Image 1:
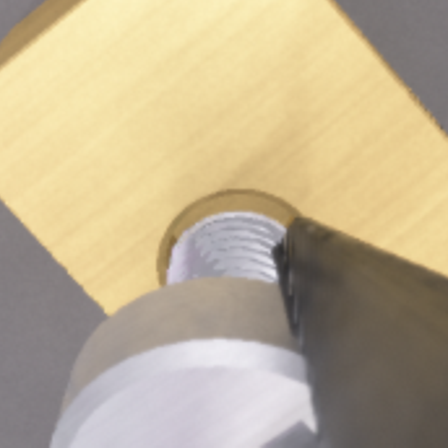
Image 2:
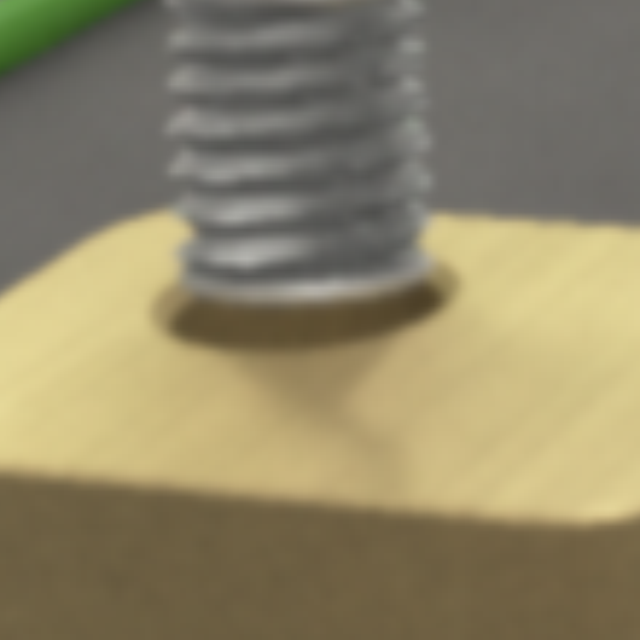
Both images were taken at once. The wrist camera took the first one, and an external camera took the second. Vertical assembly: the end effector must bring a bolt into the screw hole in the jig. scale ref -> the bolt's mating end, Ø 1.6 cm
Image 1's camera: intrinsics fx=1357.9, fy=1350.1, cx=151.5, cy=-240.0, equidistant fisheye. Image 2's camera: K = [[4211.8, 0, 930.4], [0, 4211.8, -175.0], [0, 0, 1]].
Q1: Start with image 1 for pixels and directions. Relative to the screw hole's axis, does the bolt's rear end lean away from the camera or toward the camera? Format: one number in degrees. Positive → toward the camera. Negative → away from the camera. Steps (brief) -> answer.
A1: Leading end at [238, 267]
30 mm back along its center line: [228, 403]
If it were straight, that would be at [257, 379]
The difference has a component of 19.6 px away from the camera
At about 9.01 px/mm, that's 19.6 / 9.01 = 2.2 mm
Its rear end leans asin(2.2 / 30) = 4° that way, so its leading end points toward the camera
Answer: -4

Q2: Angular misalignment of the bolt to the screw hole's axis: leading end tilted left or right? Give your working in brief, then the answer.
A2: Leading end at [238, 267]
30 mm back along its center line: [228, 403]
If it were straight, that would be at [257, 379]
The difference has a component of 33.3 px left
At about 10.56 px/mm, that's 33.3 / 10.56 = 3.2 mm
Its rear end leans asin(3.2 / 30) = 6° that way, so its leading end points right
Answer: Right

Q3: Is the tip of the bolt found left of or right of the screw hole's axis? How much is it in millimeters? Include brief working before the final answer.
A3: Leading end at [238, 267], screw hole at [238, 264]
Gap along the axis ≈ 1.1 mm
Pushed straight in, it lands at [238, 264]
Its miss has a component of 0.4 px left
Scale that way ≈ 8.63 px/mm
Offset = 0.4 / 8.63 = 0.0 mm
Answer: 0.0 mm
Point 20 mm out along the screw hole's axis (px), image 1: [250, 333]
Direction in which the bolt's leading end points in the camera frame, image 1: [0.09, -0.09, 0.99]
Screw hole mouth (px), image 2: [305, 296]
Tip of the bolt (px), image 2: [304, 280]
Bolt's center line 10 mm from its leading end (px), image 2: [299, 118]
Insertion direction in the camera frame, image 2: [0.05, 0.97, 0.24]
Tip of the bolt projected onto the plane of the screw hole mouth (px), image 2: [306, 296]
